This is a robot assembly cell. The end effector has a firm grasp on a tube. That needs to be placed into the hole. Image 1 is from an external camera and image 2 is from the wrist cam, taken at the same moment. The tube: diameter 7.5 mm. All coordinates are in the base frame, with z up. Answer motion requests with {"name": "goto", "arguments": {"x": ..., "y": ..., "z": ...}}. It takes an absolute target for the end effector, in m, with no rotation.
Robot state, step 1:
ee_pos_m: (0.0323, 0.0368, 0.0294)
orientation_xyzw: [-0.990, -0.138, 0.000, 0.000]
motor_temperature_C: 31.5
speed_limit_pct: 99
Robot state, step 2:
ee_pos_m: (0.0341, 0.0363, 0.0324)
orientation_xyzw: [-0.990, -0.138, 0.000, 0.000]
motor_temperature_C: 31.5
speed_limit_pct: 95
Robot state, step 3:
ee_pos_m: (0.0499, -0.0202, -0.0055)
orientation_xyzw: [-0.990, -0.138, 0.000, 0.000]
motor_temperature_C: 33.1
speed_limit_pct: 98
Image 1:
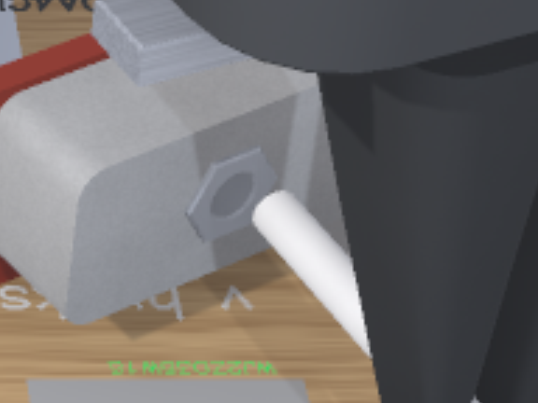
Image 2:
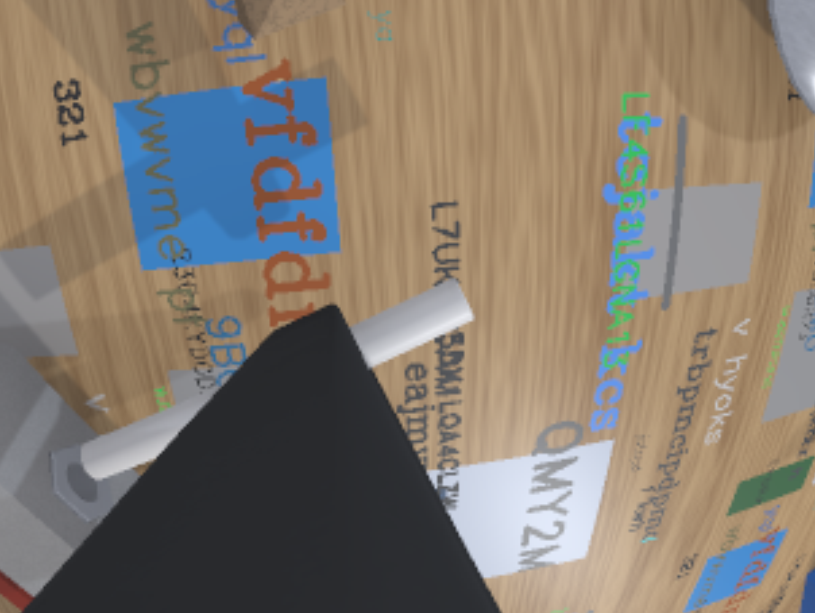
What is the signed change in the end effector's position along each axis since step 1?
(0.0176, -0.0570, -0.0349)
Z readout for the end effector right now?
-0.0055
